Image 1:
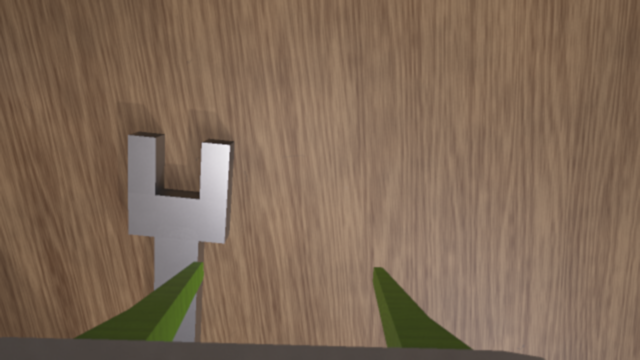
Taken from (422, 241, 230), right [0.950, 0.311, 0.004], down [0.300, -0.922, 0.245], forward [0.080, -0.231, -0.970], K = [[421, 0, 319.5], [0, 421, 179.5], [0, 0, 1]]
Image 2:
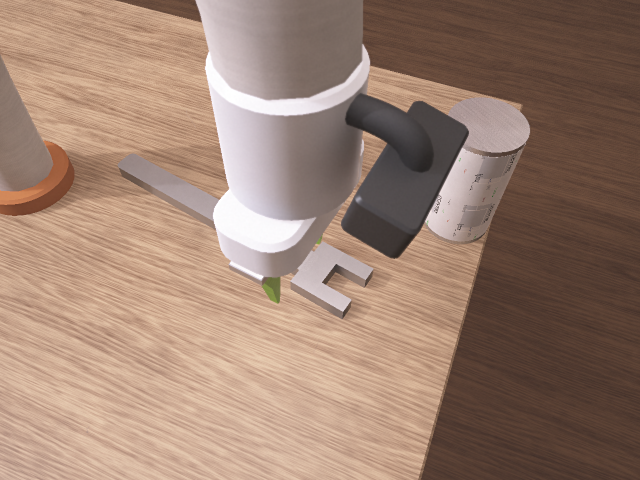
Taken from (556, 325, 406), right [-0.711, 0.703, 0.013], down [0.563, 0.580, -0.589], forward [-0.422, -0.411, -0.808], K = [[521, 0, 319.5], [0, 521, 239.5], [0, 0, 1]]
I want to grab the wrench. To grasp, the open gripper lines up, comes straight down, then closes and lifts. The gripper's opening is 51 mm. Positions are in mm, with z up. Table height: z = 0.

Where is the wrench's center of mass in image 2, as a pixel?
(242, 228)
